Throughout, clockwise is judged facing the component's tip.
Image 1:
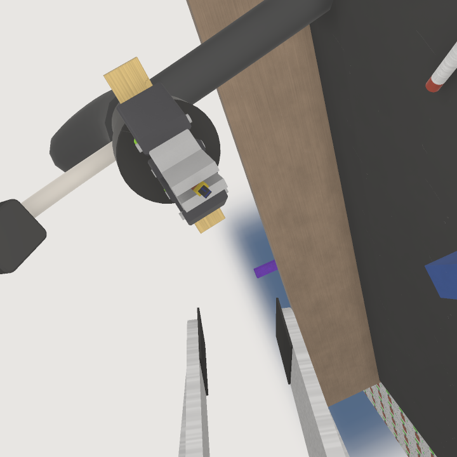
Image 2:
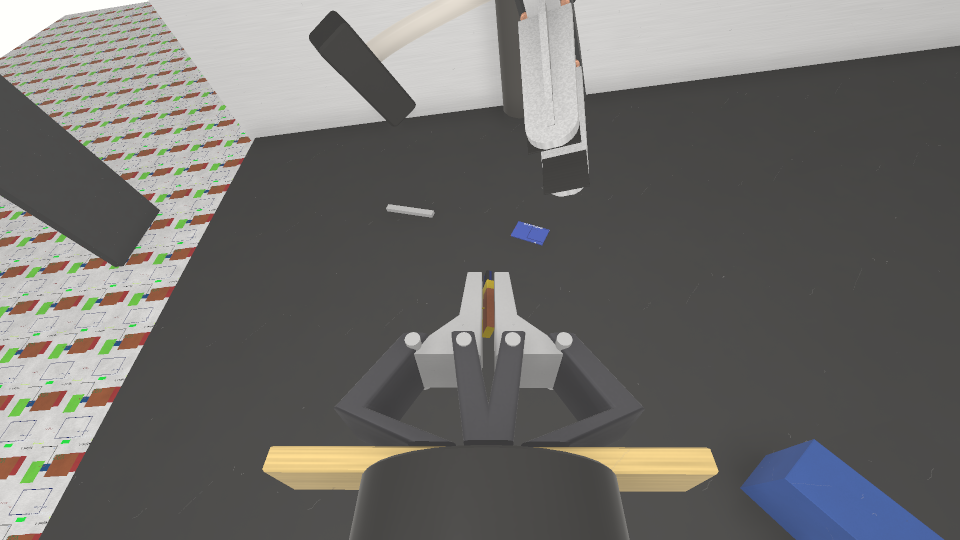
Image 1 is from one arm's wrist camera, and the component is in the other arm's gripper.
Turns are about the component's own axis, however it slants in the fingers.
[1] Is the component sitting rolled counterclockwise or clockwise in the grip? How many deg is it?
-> counterclockwise, 17°

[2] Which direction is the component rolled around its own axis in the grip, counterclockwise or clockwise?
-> counterclockwise
